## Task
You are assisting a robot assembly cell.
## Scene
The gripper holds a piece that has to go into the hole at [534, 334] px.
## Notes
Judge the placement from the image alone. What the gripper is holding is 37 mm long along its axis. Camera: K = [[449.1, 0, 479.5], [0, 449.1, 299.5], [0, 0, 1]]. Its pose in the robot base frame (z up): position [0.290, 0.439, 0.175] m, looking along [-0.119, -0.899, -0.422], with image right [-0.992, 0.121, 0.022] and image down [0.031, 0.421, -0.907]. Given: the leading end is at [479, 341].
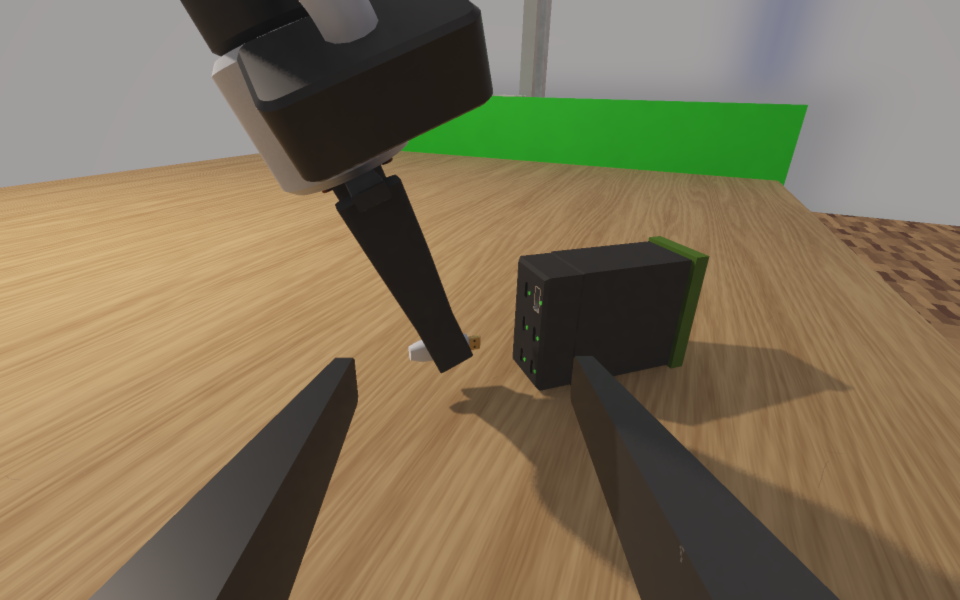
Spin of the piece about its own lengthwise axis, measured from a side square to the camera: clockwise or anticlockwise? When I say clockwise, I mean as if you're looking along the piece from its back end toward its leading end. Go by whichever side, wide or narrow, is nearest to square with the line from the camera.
Clockwise
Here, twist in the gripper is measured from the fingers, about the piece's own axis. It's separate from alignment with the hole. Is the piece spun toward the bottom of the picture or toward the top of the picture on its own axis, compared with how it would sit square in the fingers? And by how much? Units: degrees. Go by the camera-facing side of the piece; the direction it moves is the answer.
Unclear from this view: somewhere between 5° up and 25° down. A closer look or another angle would help.
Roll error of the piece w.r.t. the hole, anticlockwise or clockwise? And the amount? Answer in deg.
Can't tell exactly from this view: somewhere between 5° clockwise and 25° anticlockwise. A closer look or another angle would help.
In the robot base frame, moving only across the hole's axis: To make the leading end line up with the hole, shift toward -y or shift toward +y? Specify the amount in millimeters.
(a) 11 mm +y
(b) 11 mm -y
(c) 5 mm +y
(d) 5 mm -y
a
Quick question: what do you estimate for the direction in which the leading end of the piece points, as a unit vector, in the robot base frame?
[-0.97, -0.23, 0.00]
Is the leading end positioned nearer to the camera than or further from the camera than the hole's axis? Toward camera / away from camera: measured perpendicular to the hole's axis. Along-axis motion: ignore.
Further
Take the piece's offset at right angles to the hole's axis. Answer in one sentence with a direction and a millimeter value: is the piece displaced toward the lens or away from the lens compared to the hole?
It is displaced 12 mm away from the lens.
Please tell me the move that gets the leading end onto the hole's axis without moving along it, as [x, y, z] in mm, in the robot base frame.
[-2.6, 10.8, 5.7]
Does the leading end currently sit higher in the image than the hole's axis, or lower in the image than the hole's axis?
Higher
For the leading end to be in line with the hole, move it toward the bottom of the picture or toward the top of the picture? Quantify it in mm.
1 mm down
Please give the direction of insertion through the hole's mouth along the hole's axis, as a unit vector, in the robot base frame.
[-0.97, -0.23, 0.00]
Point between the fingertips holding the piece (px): [451, 353]
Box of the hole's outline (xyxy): [532, 326, 536, 342]
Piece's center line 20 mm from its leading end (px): [443, 347]
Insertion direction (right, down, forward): [0.94, -0.13, 0.32]
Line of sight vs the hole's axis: 65°
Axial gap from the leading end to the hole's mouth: 26 mm
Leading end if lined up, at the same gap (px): [487, 342]
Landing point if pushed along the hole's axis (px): [524, 334]
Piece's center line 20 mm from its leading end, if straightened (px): [443, 347]
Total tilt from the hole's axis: 0°
